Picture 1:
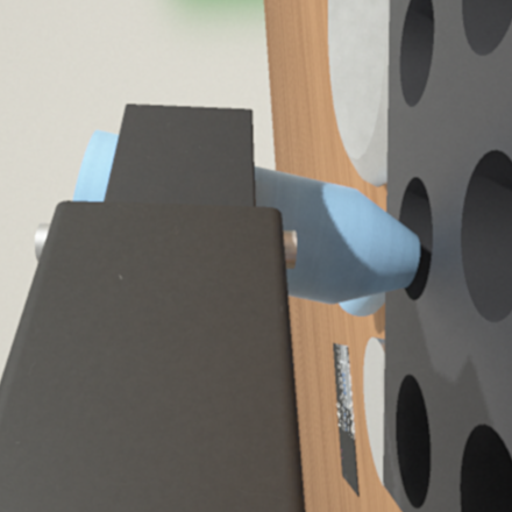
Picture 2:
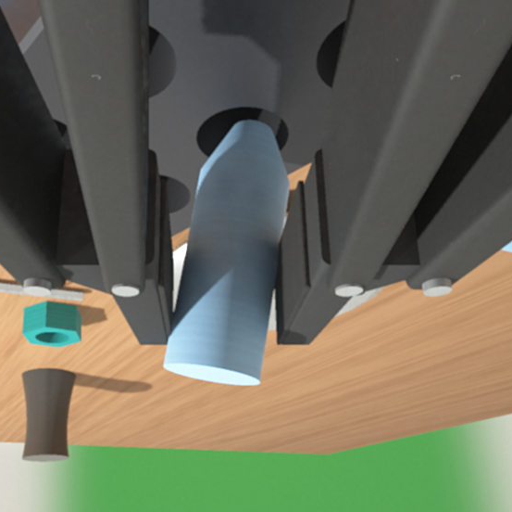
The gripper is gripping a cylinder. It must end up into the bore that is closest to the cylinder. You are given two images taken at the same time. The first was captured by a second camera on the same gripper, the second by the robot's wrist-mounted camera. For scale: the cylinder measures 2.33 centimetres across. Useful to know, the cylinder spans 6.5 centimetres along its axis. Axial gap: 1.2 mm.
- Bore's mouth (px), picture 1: [413, 238]
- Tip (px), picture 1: [408, 260]
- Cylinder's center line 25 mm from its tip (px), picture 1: [288, 234]
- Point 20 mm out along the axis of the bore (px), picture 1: [315, 235]
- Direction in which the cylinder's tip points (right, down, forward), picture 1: [0.97, 0.22, 0.12]
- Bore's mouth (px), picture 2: [242, 138]
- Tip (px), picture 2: [252, 132]
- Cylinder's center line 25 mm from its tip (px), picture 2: [237, 220]
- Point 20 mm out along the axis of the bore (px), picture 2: [244, 203]
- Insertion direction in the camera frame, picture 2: [0.00, -0.96, 0.30]
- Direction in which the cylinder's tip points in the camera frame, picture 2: [0.17, -0.96, 0.21]
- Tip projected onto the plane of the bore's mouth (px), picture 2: [252, 128]
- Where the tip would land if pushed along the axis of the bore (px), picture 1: [414, 260]
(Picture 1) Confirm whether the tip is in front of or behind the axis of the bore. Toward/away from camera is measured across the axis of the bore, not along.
In front
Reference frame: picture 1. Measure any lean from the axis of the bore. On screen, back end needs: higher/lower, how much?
Lower, 10°
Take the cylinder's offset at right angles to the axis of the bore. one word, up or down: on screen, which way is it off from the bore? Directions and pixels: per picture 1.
down
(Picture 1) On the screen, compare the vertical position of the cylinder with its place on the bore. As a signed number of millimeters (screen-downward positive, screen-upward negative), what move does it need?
-4.5 mm
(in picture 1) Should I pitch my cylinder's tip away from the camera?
No.
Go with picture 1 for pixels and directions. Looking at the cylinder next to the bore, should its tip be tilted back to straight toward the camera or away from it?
Its tip should be tilted back toward the camera.
